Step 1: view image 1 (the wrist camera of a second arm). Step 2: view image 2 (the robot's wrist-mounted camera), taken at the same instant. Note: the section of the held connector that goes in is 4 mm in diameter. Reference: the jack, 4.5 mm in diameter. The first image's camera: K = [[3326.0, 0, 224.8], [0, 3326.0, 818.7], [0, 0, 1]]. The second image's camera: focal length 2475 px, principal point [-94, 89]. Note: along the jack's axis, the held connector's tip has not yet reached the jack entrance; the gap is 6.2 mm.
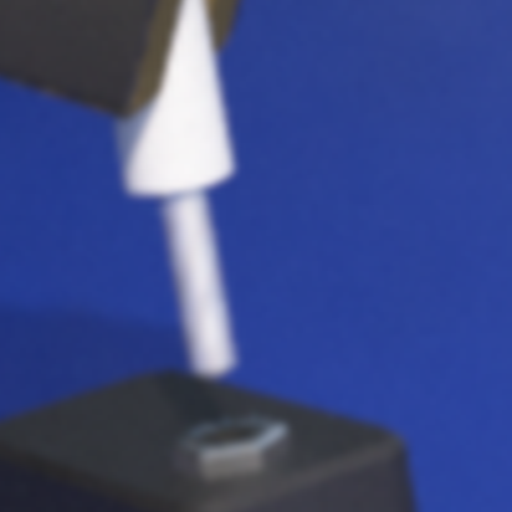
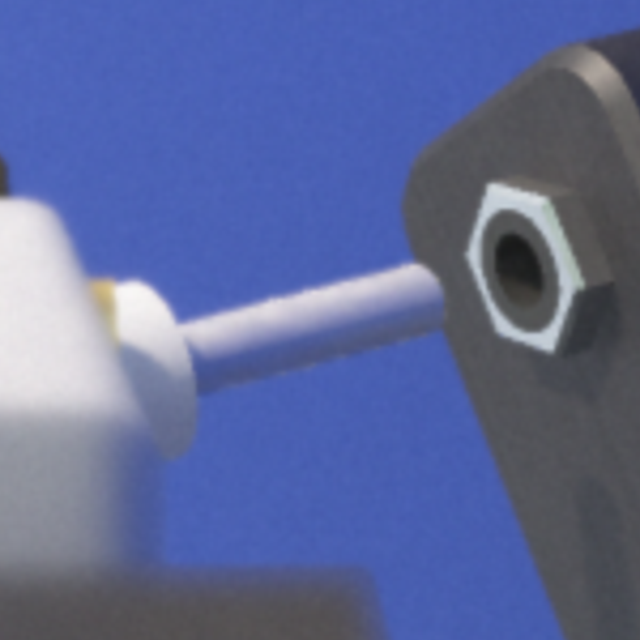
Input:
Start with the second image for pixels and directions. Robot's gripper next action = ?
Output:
It's lined up and straight, so guide it straight in.
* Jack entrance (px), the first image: [228, 435]
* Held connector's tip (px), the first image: [214, 371]
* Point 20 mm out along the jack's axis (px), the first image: [189, 223]
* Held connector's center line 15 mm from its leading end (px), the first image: [185, 211]
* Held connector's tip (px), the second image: [432, 297]
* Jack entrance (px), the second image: [519, 271]
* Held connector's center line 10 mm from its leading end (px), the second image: [279, 337]
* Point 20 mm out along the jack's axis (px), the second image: [216, 351]
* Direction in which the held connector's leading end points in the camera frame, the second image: [0.91, -0.19, 0.37]
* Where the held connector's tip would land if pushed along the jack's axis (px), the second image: [521, 273]
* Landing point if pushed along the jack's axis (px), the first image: [226, 435]
